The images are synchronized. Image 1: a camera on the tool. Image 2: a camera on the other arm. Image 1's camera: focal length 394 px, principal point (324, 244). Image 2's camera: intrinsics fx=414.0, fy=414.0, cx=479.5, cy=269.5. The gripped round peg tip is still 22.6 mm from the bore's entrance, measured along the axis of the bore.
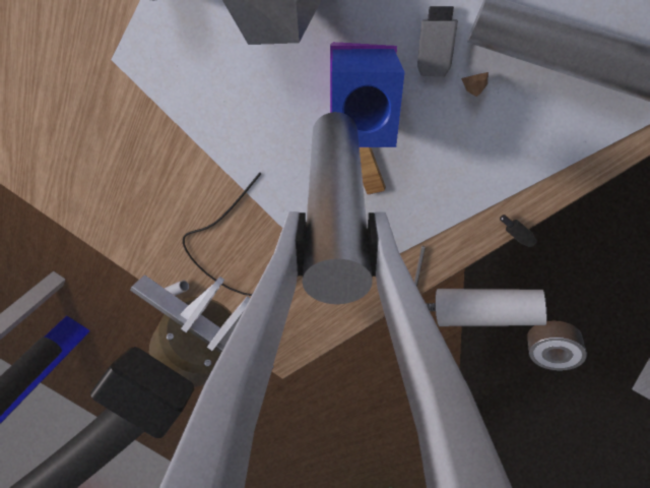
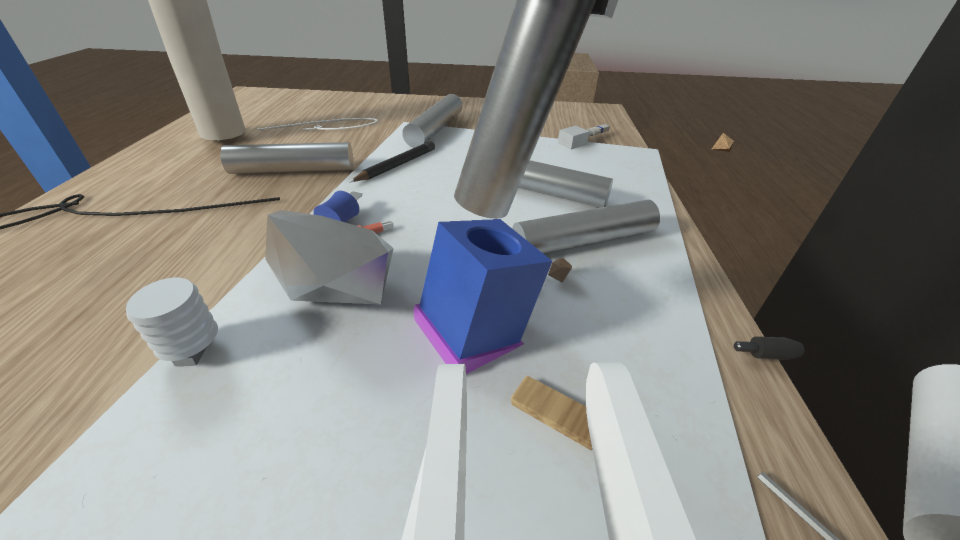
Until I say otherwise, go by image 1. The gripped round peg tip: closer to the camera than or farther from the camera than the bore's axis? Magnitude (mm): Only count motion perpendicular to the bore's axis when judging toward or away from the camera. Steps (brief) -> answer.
Image 1: tip at (334, 133), bore at (366, 110)
Image 2: tip at (481, 203), bore at (494, 240)
Let g be the gap along the axis, d the offset away from image 1's camera, and s the offset to the right in image 1
s ≈ -18.7 mm
In image 1 it looks 8.6 mm out along the axis: 0.35 g + 0.93 d + 0.1 s = 8.6
In image 2 it looks 13.7 mm out along the axis: 0.91 g - 0.28 d + 0.32 s = 13.7
Solving: g = 22.5 mm, d = 2.8 mm
Answer: 2.8 mm farther
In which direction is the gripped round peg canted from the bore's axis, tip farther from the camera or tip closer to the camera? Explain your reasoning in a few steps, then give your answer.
Tip at (334, 133)
50 mm back along its center line: (335, 188)
If it were straight, that would be at (334, 178)
The difference has a component of 9.7 px farther from the camera
At about 1.95 px/mm, that's 9.7 / 1.95 = 5.0 mm
Its back end leans asin(5.0 / 50) = 6° that way, so its tip points closer to the camera
Answer: Closer
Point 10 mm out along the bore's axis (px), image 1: (367, 116)
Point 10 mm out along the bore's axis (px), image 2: (499, 222)
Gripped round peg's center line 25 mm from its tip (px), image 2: (501, 149)
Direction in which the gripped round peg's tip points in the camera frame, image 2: [-0.32, 0.78, 0.55]
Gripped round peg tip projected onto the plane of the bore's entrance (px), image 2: (468, 247)
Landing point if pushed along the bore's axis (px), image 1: (335, 118)
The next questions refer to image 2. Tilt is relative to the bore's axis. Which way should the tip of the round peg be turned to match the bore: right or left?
Right
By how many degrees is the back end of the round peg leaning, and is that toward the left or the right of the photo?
4°, toward the right.
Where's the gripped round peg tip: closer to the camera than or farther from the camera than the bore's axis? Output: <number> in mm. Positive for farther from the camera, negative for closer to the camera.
-15.7
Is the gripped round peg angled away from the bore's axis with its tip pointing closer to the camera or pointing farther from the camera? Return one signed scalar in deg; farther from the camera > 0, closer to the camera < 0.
4
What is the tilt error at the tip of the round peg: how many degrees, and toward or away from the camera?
4° away from the camera
